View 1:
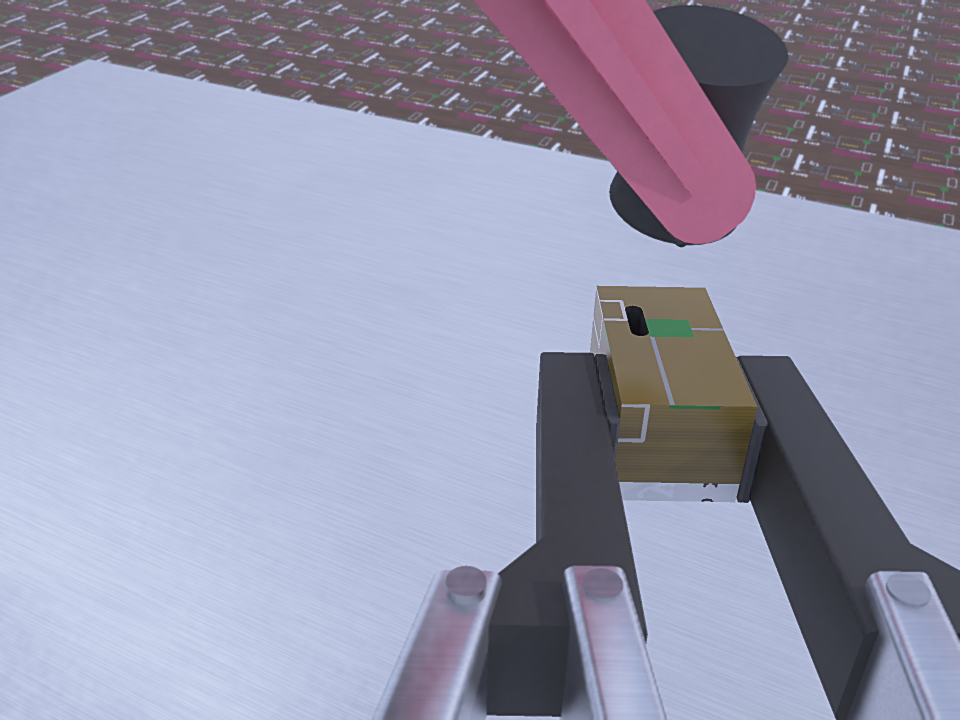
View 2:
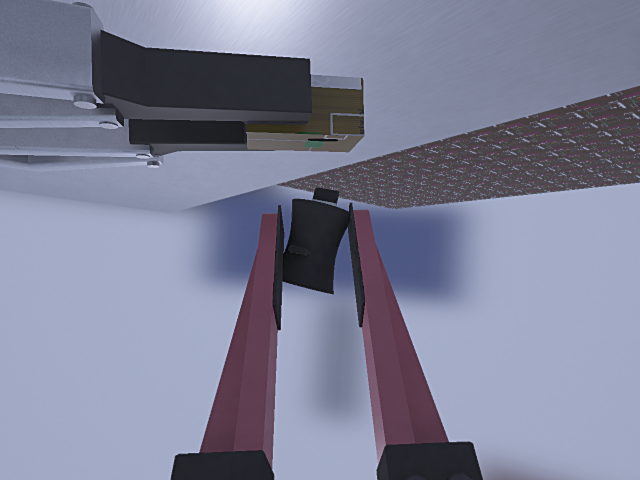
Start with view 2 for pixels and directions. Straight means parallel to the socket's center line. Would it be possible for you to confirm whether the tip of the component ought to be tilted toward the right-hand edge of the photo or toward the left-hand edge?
It ought to be tilted toward the left-hand edge.

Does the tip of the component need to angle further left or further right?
Further left

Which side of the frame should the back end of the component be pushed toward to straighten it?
Right

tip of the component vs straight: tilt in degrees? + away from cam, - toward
+3°

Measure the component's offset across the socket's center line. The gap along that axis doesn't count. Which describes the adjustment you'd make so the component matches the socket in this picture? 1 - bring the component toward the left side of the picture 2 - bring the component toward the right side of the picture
1

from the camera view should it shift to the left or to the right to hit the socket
to the left

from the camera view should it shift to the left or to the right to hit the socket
to the left

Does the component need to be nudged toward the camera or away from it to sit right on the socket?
Toward it

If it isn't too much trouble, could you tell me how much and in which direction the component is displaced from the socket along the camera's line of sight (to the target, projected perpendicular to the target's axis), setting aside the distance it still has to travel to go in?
3.8 mm away from the camera

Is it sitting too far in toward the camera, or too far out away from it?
Too far out away from it
